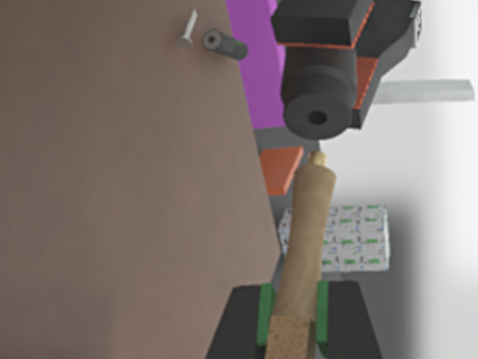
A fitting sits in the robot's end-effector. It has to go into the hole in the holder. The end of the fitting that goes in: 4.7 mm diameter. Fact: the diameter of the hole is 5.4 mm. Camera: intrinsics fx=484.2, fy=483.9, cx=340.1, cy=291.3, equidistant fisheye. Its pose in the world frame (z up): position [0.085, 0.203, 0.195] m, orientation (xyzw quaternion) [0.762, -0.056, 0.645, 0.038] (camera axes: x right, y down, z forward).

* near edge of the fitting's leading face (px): (318, 150)
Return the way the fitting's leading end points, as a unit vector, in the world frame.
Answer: [0.49, 0.87, 0.04]
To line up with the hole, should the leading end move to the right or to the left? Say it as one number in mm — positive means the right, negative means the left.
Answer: -1
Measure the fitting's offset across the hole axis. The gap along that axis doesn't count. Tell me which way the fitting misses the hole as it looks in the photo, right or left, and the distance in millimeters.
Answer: Right, 1 millimeter
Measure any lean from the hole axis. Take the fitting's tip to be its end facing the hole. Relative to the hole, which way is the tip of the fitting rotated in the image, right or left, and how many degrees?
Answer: Right, 5 degrees
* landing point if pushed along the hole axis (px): (319, 128)
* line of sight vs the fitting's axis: 54 degrees
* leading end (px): (317, 155)
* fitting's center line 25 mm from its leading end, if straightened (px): (314, 237)
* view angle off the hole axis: 43 degrees
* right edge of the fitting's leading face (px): (327, 156)
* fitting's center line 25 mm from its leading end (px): (305, 242)
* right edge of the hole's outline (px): (327, 118)
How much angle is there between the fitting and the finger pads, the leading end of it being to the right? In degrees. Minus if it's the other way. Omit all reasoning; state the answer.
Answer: +6
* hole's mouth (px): (317, 118)
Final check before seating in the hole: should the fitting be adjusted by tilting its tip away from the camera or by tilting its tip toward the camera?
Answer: It should be adjusted by tilting its tip 6° away from the camera.
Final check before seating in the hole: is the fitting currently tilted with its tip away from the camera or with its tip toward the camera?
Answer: It is tilted with its tip 6° toward the camera.
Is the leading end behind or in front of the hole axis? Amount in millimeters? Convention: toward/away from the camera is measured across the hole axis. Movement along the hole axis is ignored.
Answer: behind, 4 mm
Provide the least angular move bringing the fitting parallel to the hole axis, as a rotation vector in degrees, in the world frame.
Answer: [-5, 3, -4]
